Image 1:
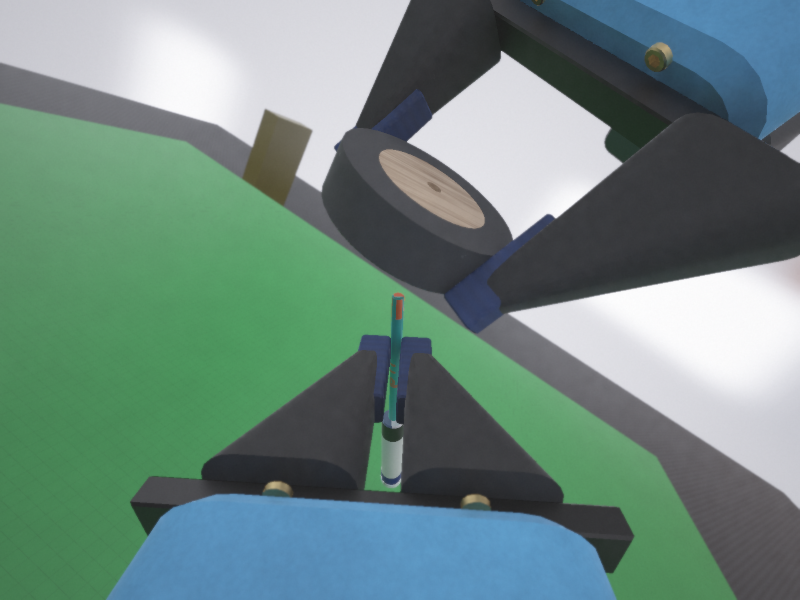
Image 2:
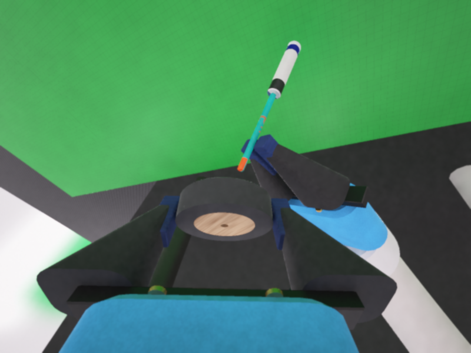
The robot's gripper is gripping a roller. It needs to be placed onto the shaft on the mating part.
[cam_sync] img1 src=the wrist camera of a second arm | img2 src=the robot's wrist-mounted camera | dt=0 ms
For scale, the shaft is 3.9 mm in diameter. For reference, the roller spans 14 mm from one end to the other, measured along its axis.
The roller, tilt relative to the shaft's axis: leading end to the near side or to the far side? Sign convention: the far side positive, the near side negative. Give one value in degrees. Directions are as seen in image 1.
7
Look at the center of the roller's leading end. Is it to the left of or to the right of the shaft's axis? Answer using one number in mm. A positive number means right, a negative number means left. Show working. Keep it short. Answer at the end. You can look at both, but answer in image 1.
Leading end at (407, 229), shaft at (398, 295)
Gap along the axis ≈ 21.3 mm
Pushed straight on, it lands at (403, 293)
Its miss has a component of 5.5 px right
Scale that way ≈ 3.18 px/mm
Offset = 5.5 / 3.18 = 1.7 mm
So: 1.7
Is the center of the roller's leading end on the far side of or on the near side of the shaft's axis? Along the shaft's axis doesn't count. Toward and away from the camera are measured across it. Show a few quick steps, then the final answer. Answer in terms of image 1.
Image 1: leading end at (407, 229), shaft at (398, 295)
Image 2: leading end at (225, 202), shaft at (240, 170)
Let g be the gap along the axis, d the offset away from image 1's camera, and s the offset to the right in image 1
s ≈ 1.7 mm
In image 1 it looks 18.6 mm out along the axis: 0.84 g + 0.54 d - 0.01 s = 18.6
In image 2 it looks -0.3 mm across the axis (right is positive): -0.87 d + 0.49 s = -0.3
Solving: g = 21.3 mm, d = 1.3 mm
So: far side
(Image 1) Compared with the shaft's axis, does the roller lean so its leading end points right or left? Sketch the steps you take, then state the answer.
Leading end at (407, 229)
10 mm back along its center line: (425, 200)
If it were straight, that would be at (408, 193)
The difference has a component of 17.4 px right
At about 3.79 px/mm, that's 17.4 / 3.79 = 4.6 mm
Its tail end leans asin(4.6 / 10) = 27° that way, so its leading end points left
So: left
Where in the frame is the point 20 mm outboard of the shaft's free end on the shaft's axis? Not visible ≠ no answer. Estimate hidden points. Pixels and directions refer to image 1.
(400, 235)
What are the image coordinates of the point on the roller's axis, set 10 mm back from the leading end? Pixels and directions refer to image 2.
(224, 218)
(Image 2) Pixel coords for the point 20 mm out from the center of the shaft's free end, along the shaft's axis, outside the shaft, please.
(226, 200)
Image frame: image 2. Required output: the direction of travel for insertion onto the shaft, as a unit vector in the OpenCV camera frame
[0.39, -0.88, 0.27]
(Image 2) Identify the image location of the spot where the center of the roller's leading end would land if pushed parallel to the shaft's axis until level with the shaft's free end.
(240, 169)
